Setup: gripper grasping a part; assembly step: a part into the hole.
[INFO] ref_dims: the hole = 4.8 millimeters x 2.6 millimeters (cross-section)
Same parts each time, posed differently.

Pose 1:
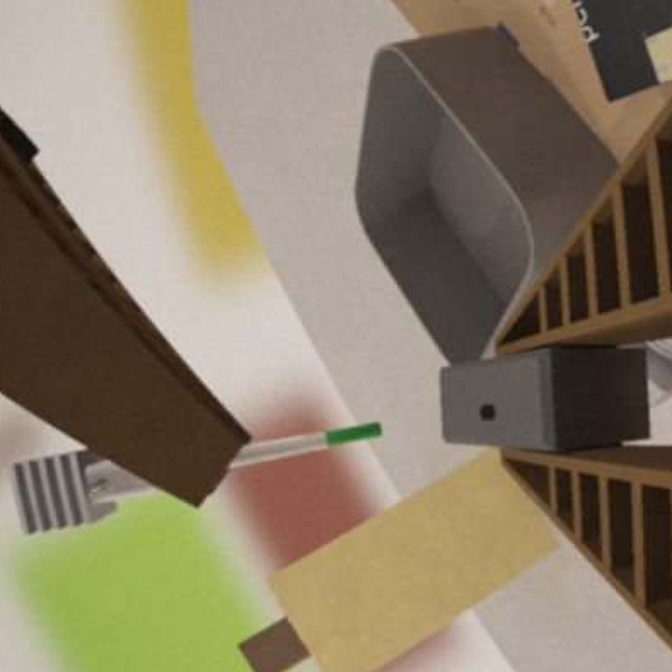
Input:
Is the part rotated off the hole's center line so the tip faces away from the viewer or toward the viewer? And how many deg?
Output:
Toward, 13 deg

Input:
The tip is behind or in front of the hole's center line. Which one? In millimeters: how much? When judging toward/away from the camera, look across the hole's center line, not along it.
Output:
In front, 2 mm

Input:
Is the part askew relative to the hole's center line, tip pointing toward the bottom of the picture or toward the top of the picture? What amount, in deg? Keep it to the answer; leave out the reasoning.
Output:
Up, 7 deg

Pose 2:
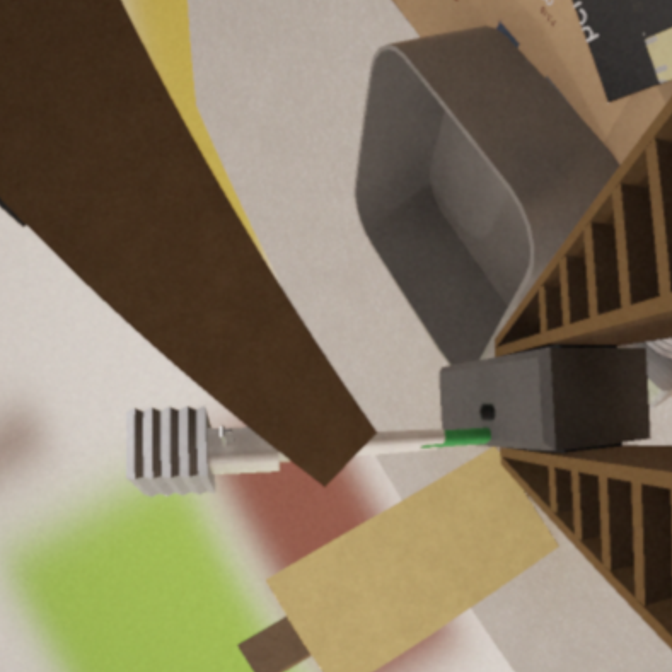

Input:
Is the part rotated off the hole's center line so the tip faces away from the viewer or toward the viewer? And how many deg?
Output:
Toward, 9 deg

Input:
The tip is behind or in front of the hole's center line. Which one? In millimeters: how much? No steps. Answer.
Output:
0 mm

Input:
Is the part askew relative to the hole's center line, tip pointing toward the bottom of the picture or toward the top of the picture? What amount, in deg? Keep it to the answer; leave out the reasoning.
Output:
Down, 1 deg

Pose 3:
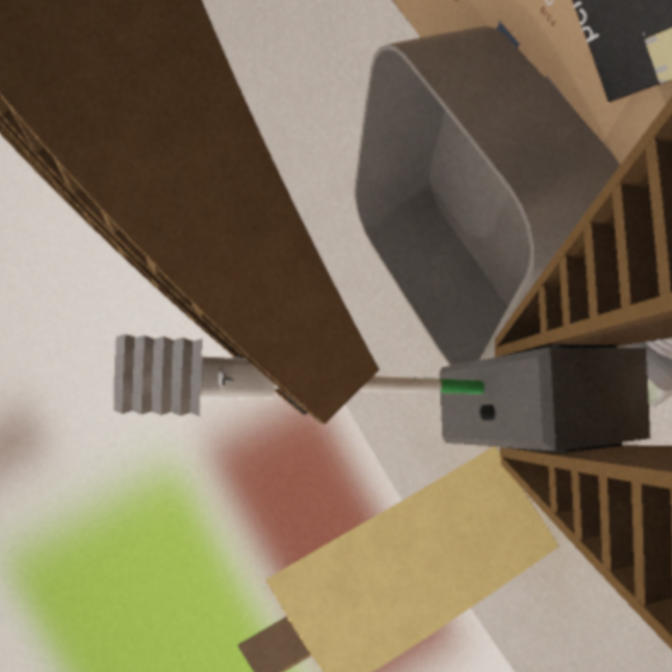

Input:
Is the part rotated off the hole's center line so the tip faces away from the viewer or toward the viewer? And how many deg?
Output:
Toward, 1 deg

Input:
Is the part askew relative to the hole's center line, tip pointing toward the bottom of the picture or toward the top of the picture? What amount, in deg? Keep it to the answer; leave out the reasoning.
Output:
Down, 4 deg

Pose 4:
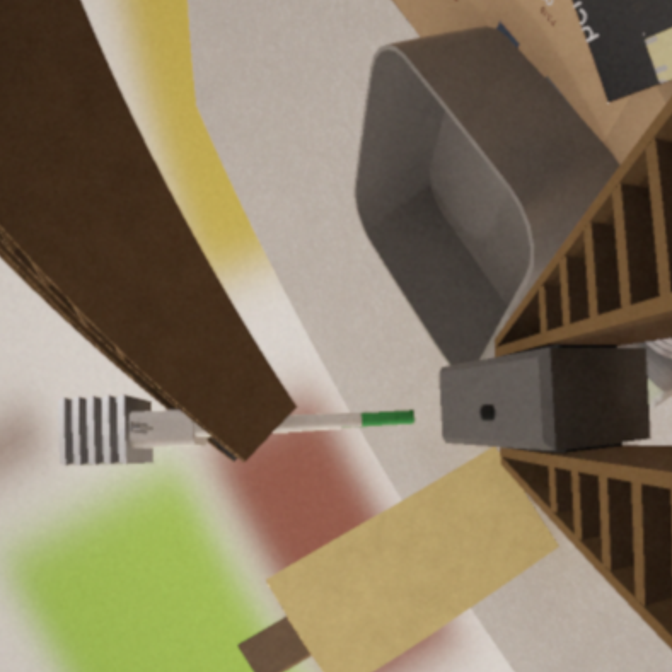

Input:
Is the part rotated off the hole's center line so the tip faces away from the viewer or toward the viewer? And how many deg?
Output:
Toward, 18 deg

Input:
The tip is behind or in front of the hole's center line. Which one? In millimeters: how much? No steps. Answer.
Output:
0 mm

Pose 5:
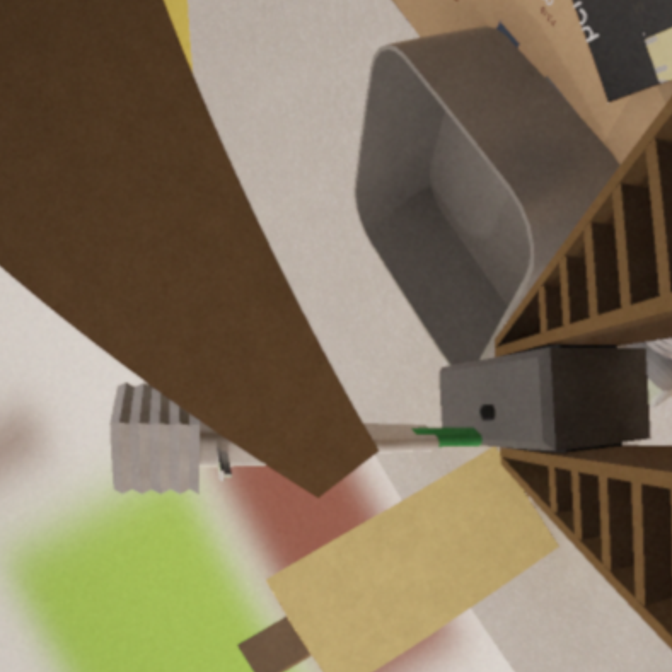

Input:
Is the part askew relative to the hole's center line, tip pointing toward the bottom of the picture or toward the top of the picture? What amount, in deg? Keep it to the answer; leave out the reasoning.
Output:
Down, 3 deg

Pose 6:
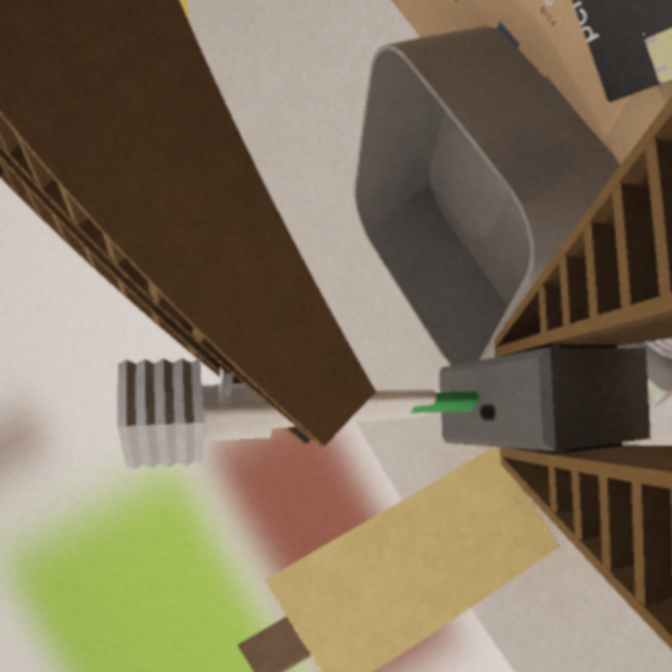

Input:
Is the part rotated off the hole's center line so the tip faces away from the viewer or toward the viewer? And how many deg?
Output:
0 deg

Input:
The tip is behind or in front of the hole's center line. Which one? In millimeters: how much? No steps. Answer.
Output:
Behind, 2 mm

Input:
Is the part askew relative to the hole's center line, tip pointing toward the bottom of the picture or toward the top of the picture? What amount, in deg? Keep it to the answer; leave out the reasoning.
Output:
0 deg

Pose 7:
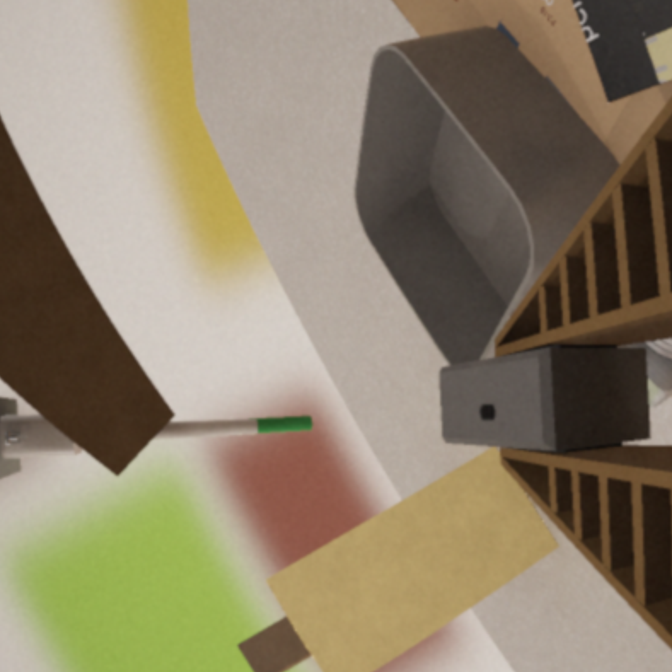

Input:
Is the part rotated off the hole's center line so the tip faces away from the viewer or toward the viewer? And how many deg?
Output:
0 deg

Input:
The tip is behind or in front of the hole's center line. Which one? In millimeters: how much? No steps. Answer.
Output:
0 mm

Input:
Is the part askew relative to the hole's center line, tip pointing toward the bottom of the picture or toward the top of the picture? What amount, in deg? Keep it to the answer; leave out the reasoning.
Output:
0 deg

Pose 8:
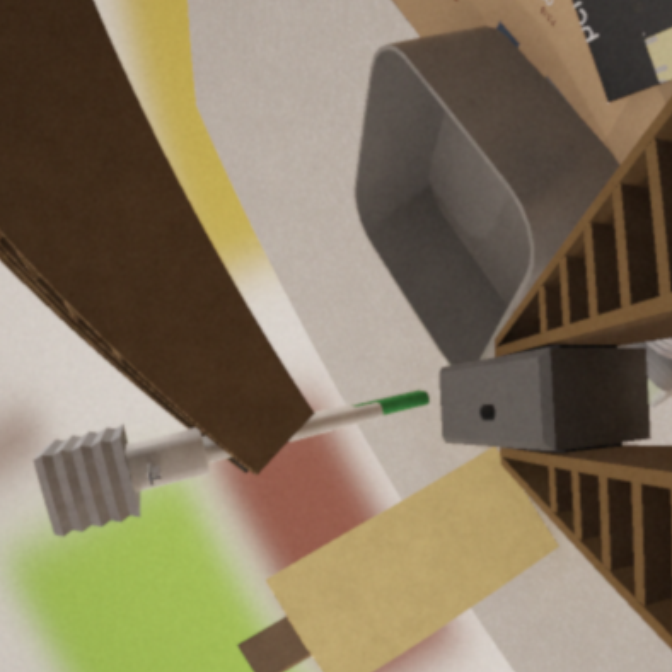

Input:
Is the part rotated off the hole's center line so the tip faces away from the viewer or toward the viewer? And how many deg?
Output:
0 deg

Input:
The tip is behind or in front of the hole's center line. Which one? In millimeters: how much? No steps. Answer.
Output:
In front, 2 mm

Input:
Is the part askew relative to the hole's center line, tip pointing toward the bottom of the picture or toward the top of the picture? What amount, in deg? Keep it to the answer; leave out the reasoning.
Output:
Up, 10 deg
